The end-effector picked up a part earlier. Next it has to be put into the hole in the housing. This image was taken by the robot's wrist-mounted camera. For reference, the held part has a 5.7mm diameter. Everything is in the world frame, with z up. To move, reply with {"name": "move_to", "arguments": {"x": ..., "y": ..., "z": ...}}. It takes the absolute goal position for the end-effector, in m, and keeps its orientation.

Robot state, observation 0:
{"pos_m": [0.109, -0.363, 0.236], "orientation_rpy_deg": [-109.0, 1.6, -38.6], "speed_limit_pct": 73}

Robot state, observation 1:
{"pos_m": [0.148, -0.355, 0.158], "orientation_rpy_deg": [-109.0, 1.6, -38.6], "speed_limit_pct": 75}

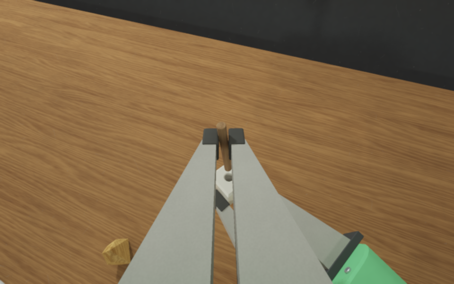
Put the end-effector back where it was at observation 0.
{"name": "move_to", "arguments": {"x": 0.109, "y": -0.363, "z": 0.236}}

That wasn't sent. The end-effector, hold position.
{"name": "move_to", "arguments": {"x": 0.148, "y": -0.355, "z": 0.158}}

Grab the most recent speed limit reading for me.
75%
